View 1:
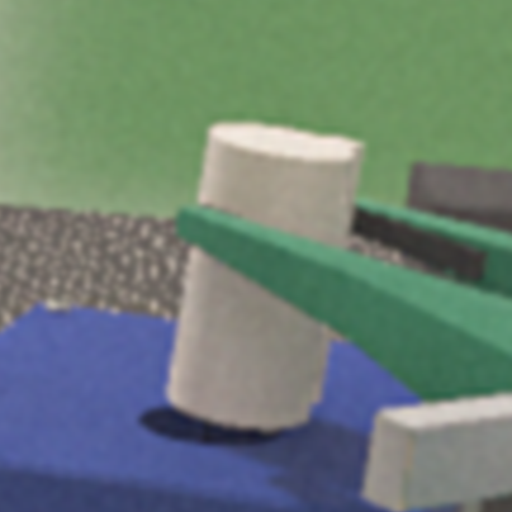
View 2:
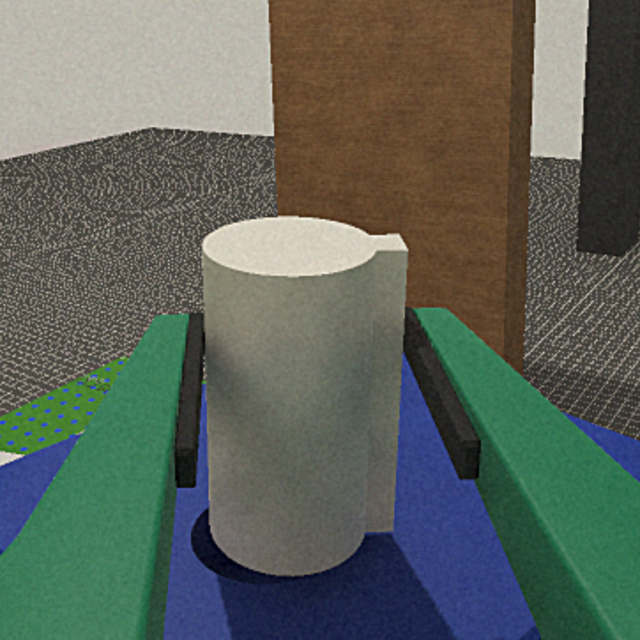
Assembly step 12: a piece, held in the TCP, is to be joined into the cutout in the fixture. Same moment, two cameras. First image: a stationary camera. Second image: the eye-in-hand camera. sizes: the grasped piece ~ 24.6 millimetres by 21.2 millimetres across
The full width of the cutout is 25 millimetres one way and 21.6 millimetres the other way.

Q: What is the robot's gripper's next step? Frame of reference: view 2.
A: Swing the piece's top 2° left and 3° to the far side, pivoting on its tip. Twist it 38° counterclockwise, as seen from its top. Shift the piece 2.9 mm left and 2.5 mm to the far side. Then slide it straight in.
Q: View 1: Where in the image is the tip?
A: (238, 404)
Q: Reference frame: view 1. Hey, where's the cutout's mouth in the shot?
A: (210, 424)
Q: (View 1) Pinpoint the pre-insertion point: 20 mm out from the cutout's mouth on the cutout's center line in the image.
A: (222, 293)
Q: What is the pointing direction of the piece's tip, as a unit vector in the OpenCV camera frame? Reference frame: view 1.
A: [-0.17, 0.98, 0.14]
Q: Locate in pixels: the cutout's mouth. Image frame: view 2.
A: (267, 531)
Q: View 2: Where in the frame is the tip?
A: (287, 520)
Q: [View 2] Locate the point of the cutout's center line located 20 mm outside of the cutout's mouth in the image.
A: (260, 402)
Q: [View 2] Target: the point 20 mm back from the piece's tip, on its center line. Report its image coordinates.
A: (288, 390)
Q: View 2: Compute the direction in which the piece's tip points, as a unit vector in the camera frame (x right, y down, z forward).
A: [0.01, 0.95, 0.30]
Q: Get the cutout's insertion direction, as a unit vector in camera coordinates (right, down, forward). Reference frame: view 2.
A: [0.05, 0.97, 0.25]
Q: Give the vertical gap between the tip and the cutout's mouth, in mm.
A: 3.5
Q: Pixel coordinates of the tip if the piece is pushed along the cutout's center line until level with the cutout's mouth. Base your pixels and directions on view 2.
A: (288, 542)
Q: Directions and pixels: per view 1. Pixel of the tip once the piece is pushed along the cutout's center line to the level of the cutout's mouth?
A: (236, 426)
